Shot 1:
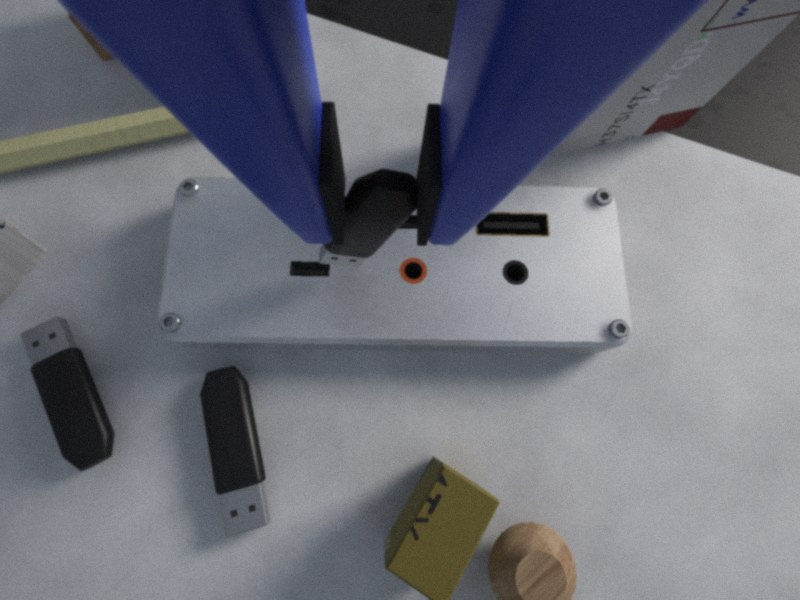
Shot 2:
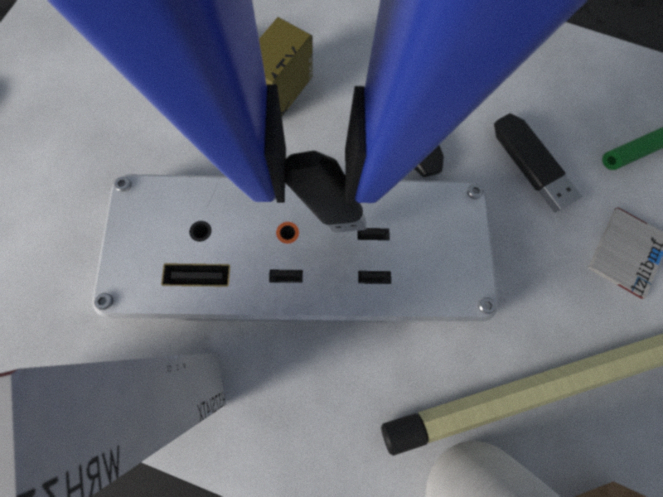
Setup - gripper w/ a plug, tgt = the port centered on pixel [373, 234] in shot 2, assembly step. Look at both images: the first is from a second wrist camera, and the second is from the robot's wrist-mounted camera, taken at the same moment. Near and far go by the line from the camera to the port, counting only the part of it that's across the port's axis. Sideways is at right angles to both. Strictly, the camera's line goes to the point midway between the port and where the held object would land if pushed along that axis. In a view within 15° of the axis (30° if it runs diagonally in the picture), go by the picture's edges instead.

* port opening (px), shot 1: [309, 268]
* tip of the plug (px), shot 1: [339, 258]
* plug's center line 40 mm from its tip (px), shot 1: [383, 199]
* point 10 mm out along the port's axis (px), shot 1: [304, 257]
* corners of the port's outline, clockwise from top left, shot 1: [290, 261], [330, 261], [329, 276], [289, 276]
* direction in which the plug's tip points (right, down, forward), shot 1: [-0.35, 0.23, 0.91]
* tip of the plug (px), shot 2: [349, 225]
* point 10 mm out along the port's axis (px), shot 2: [377, 225]
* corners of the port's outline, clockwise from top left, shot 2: [357, 227], [389, 228], [390, 240], [357, 240]
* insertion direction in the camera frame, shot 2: [-0.03, 0.25, 0.97]
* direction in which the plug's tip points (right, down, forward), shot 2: [0.29, 0.26, 0.92]
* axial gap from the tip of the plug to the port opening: 10 mm
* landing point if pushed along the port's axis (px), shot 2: [347, 233]
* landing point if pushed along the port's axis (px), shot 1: [342, 269]
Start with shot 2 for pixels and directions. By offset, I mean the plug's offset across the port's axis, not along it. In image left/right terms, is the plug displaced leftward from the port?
Yes
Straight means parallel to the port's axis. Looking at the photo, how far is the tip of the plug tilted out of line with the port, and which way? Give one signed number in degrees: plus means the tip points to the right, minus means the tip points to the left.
17°
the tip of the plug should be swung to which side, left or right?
left
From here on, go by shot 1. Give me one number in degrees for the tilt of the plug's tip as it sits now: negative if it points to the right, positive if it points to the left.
+17°
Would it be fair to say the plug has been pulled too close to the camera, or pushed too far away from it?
pulled
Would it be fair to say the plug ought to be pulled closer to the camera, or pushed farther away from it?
pushed
